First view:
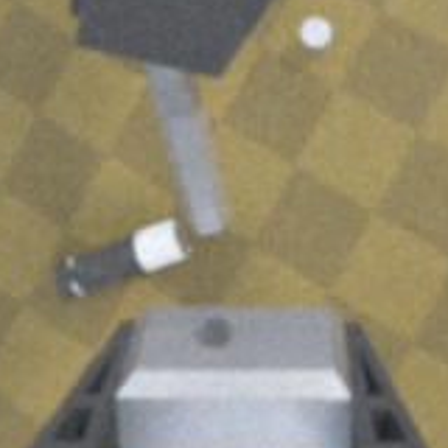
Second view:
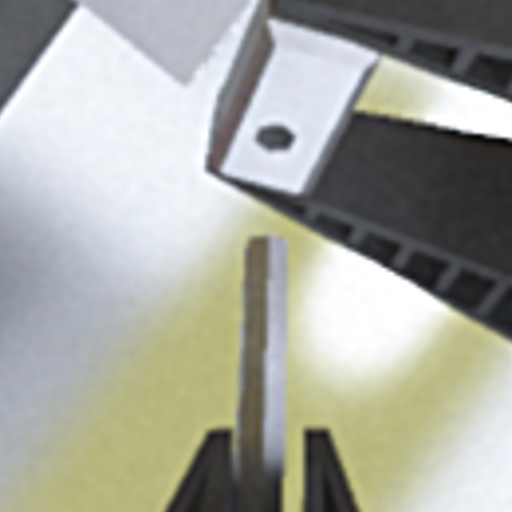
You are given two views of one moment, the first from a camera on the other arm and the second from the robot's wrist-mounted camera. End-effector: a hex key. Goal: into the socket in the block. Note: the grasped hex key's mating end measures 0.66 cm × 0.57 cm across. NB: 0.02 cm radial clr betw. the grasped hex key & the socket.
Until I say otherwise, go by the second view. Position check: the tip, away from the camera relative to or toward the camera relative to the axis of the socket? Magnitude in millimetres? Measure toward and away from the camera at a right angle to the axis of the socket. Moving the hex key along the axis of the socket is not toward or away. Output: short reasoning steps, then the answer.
The second view: tip at [266, 243], socket at [275, 138]
The first view: tip at [210, 222], socket at [214, 332]
Let g be the gap along the axis, d the offset away from the second view's camera, and s the offset to the right in the second view
s ≈ 0.0 mm
In the second view it looks 14.8 mm out along the axis: 0.72 g + 0.69 d = 14.8
In the first view it looks -0.1 mm across the axis (right is positive): -0.99 d + 0.15 s = -0.1
Solving: g = 20.5 mm, d = 0.1 mm
So: away, 0.1 mm
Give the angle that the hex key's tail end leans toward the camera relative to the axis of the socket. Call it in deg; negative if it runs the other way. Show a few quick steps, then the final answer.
Tip at [266, 243]
30 mm back along its center line: [259, 469]
If it were straight, that would be at [248, 449]
The difference has a component of 24.2 px away from the camera
At about 4.11 px/mm, that's 24.2 / 4.11 = 5.9 mm
Its tail end leans asin(5.9 / 30) = 11° that way, so its tip points toward the camera
So: -11
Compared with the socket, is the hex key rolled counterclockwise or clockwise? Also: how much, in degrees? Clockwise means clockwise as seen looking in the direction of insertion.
counterclockwise, 8 deg
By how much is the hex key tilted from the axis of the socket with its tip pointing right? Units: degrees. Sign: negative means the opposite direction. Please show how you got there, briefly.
Tip at [266, 243]
30 mm back along its center line: [259, 469]
If it were straight, that would be at [248, 449]
The difference has a component of 12.2 px right
At about 8.33 px/mm, that's 12.2 / 8.33 = 1.5 mm
Its tail end leans asin(1.5 / 30) = 3° that way, so its tip points left
So: -3
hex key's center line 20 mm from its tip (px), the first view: [179, 107]
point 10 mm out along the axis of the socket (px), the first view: [212, 279]
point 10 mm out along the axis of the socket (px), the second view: [271, 186]
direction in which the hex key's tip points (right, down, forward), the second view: [0.00, -0.76, 0.65]
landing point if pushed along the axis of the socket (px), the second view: [275, 138]
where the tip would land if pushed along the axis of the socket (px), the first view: [213, 332]
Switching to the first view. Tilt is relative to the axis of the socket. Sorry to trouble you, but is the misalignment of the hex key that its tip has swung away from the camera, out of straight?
Yes
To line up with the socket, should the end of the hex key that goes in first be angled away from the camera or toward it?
toward
